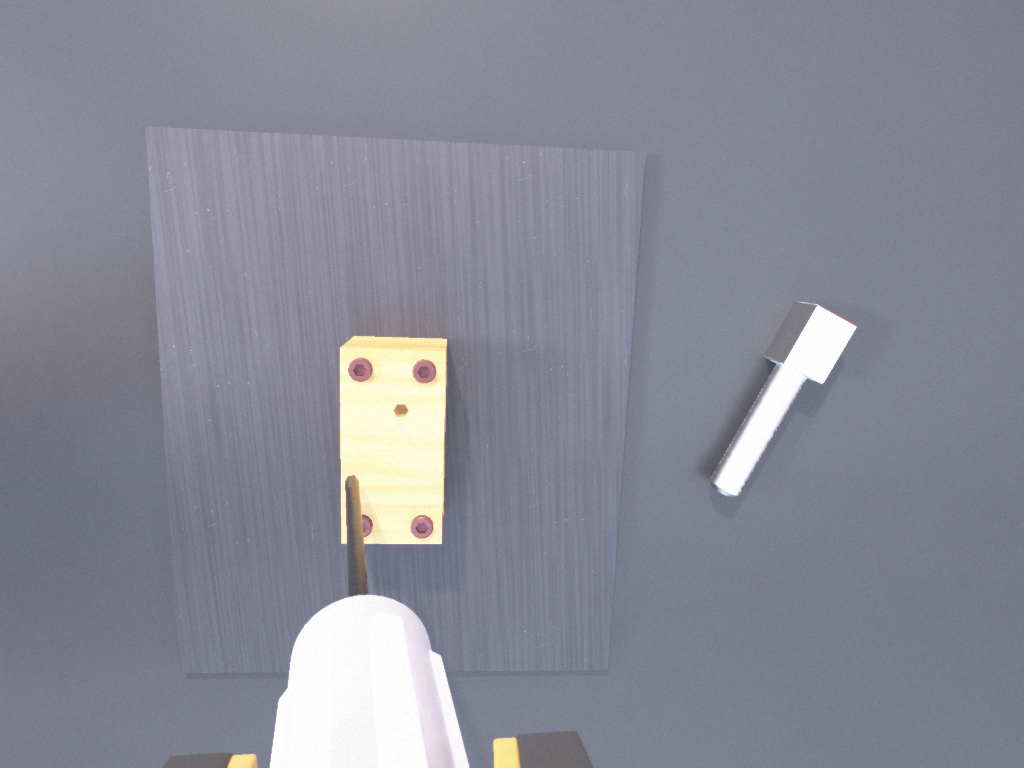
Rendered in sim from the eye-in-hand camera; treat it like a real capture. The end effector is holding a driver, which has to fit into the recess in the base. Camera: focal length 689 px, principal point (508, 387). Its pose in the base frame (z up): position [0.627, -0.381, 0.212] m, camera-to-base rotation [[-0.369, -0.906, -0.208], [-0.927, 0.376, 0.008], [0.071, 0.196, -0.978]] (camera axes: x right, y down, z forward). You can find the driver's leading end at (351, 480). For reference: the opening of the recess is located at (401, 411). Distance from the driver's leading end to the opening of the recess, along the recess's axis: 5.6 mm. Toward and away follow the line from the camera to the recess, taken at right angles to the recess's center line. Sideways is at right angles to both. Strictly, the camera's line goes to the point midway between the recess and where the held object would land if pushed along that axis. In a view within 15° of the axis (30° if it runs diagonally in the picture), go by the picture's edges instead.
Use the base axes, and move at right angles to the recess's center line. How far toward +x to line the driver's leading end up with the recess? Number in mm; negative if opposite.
+11

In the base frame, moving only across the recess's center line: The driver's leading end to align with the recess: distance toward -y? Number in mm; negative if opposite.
+19

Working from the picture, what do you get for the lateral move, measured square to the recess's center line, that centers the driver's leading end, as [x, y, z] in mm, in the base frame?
[11.3, -18.6, 0.0]

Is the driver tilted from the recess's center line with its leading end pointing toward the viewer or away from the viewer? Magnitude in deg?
4 degrees away

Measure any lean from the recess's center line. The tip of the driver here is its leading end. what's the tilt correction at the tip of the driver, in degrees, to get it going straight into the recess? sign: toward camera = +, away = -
+4°

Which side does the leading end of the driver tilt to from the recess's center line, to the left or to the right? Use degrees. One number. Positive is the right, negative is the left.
-9

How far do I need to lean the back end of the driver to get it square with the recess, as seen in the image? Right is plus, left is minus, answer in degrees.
-9°

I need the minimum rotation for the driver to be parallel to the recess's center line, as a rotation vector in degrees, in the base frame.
[-9, 3, 0]

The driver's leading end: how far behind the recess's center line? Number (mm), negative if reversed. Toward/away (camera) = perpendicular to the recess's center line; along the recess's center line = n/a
+21
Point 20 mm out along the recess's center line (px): (394, 430)
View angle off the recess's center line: 14 degrees
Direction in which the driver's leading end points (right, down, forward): [-0.24, -0.19, 0.95]
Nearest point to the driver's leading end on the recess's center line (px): (399, 416)
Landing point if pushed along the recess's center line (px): (354, 473)
